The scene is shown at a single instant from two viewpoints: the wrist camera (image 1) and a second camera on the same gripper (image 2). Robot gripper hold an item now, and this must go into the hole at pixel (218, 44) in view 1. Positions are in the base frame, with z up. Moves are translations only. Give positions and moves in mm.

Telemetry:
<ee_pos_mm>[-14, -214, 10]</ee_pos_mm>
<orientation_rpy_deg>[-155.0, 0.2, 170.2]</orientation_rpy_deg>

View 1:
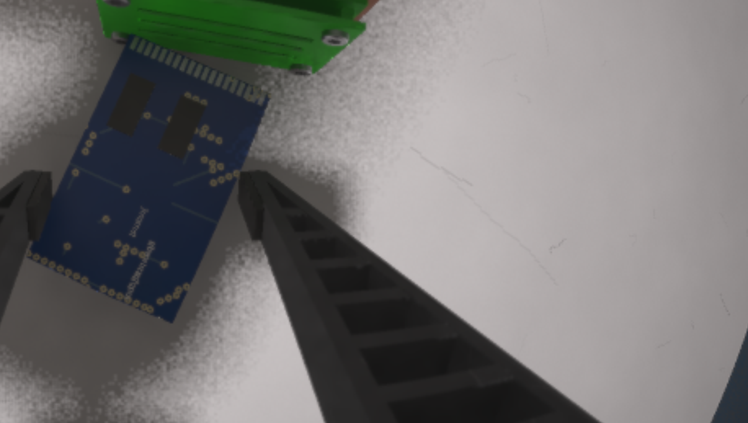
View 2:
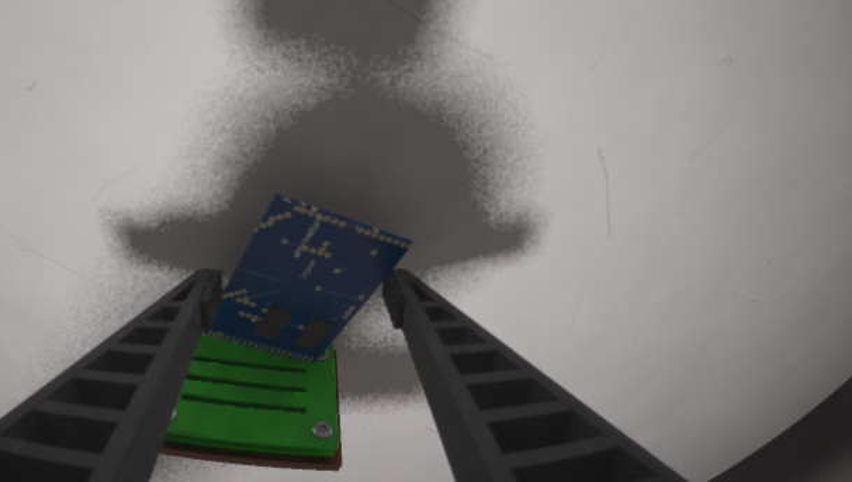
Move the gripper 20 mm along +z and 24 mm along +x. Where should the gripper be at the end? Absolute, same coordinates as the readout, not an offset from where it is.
[10, -214, 30]
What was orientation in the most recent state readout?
[-155.0, 0.2, 170.2]
